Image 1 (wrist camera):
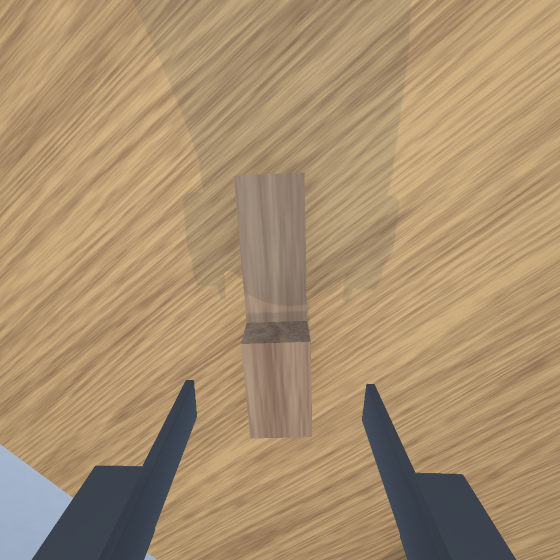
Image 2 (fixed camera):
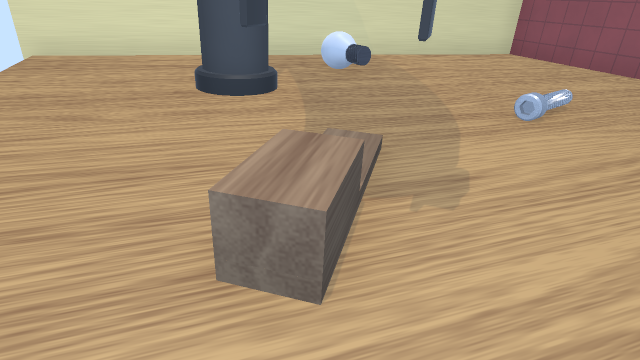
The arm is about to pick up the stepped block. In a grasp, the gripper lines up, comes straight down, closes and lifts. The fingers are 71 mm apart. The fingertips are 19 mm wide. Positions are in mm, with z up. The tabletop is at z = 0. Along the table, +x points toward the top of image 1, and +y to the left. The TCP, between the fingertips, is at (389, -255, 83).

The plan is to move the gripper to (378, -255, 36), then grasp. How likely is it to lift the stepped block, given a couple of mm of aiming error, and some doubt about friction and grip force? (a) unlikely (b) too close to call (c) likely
b

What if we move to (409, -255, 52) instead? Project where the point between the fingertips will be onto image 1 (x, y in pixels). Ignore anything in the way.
(280, 323)

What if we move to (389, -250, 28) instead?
(273, 335)

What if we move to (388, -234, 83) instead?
(230, 400)

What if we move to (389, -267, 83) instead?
(308, 399)

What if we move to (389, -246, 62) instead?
(263, 369)

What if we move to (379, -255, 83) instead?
(279, 418)

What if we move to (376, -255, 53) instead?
(280, 379)
